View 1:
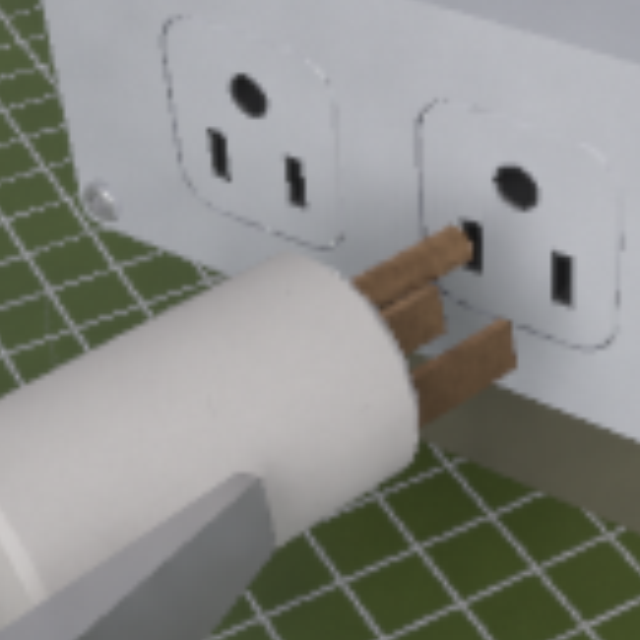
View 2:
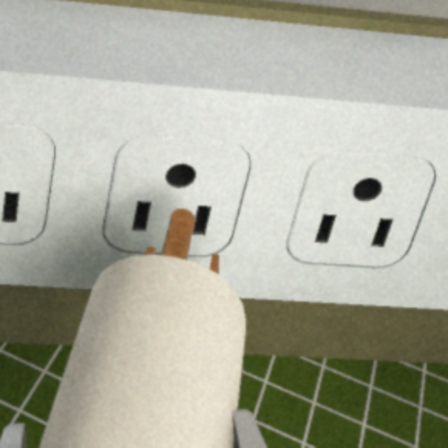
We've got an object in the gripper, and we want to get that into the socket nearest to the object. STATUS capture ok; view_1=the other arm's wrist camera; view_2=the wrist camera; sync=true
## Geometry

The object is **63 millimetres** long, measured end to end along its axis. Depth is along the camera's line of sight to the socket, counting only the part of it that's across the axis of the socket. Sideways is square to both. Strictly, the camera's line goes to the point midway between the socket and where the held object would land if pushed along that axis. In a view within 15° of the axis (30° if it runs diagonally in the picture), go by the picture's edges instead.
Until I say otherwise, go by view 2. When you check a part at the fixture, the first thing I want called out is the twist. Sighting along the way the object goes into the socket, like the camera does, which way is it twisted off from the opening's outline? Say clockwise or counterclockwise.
counterclockwise
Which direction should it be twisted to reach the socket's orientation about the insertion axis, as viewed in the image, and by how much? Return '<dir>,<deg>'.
clockwise,10
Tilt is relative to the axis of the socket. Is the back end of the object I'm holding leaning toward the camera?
Yes.
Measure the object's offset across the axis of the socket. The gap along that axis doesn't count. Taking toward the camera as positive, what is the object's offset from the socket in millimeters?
-1 mm
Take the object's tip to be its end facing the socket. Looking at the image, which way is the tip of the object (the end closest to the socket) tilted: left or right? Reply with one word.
right
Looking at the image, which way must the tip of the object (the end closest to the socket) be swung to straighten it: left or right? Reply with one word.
left
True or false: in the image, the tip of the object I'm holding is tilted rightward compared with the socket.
True
